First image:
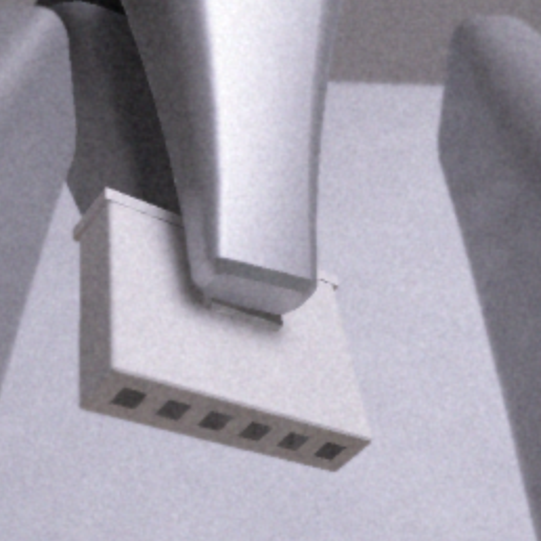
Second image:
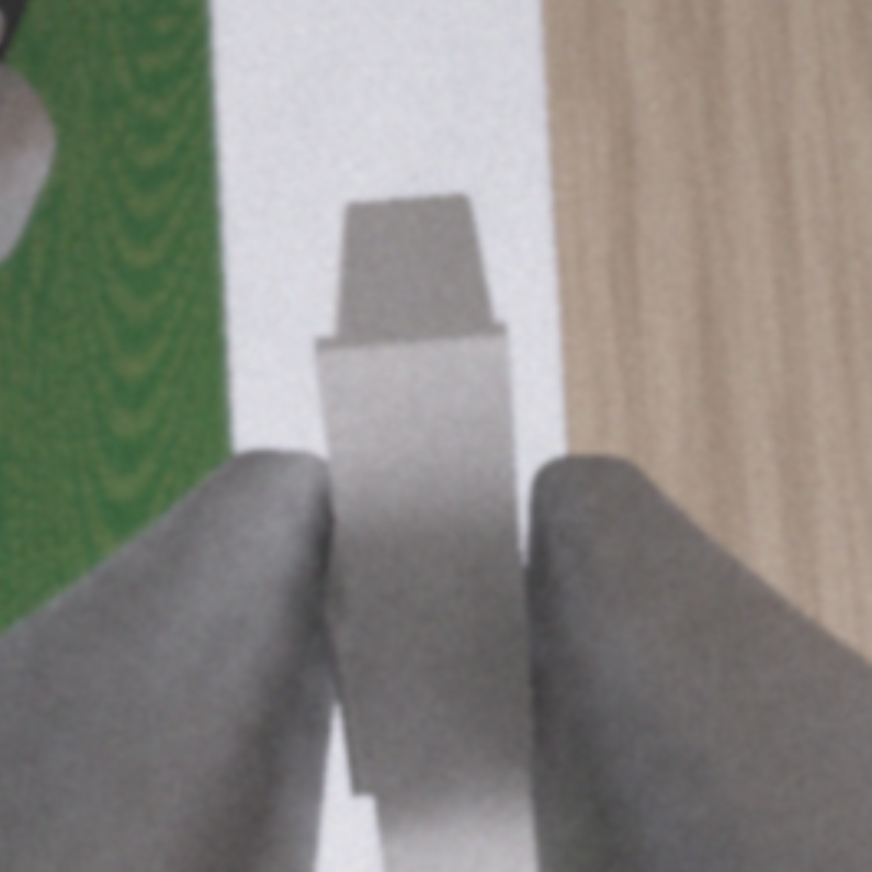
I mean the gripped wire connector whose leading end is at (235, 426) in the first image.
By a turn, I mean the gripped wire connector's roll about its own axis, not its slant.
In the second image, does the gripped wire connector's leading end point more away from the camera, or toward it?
away
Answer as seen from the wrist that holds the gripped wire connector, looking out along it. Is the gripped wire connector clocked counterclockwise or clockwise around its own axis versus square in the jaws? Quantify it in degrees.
counterclockwise, 6°
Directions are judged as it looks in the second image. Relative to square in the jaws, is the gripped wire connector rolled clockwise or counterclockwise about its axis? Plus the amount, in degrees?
counterclockwise, 6°
